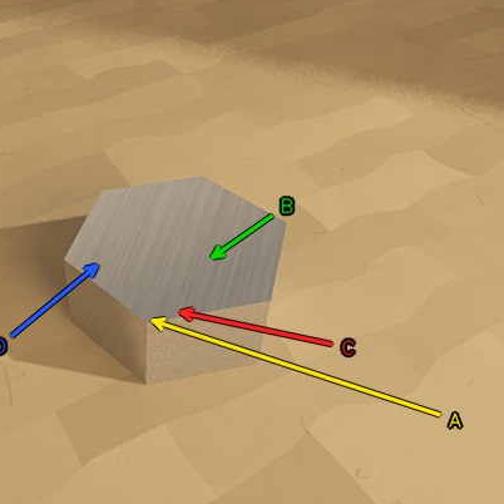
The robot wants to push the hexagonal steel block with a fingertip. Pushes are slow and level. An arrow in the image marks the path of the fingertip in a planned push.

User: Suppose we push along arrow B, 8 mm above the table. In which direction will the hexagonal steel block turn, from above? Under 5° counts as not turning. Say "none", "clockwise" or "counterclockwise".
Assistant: none
